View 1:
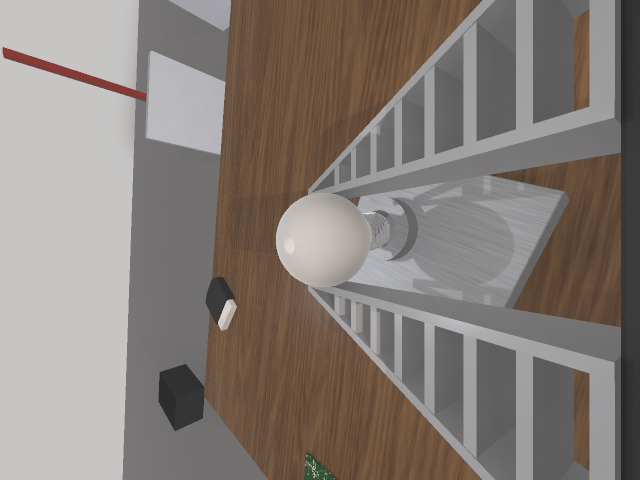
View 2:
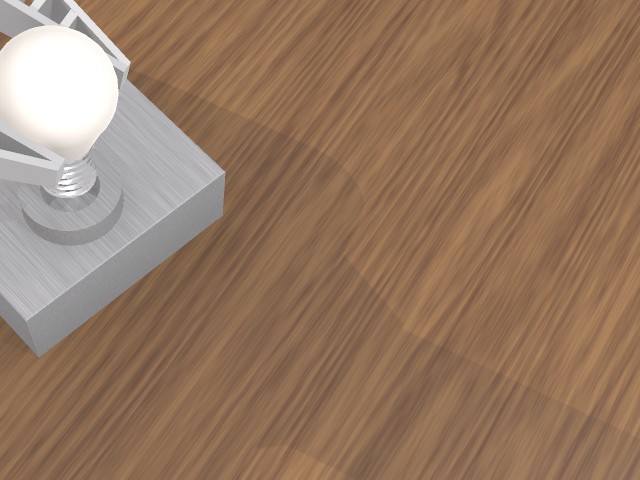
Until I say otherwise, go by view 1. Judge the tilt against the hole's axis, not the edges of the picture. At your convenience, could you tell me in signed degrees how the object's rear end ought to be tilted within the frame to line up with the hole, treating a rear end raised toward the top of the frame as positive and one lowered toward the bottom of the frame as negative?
+6°
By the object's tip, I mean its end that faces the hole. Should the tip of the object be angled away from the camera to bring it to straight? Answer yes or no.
no
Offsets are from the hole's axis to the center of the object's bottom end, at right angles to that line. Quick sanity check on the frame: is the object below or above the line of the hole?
Below
